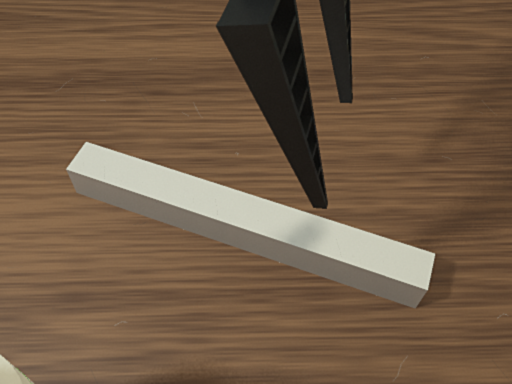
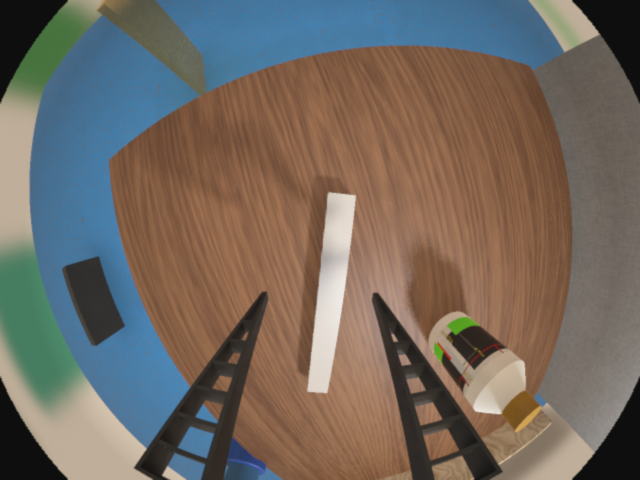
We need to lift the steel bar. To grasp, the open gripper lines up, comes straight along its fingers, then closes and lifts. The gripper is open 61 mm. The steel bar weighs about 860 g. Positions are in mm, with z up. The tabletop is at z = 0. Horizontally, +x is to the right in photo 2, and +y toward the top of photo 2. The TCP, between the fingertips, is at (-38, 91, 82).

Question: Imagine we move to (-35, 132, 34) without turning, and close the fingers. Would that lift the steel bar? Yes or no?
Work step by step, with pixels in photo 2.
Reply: Open fingertips: (284, 219) and (364, 220)
Their height above the table: 34 mm
Way in: clear.
Between the pads: nothing. They close 10 mm short of it.
Answer: No
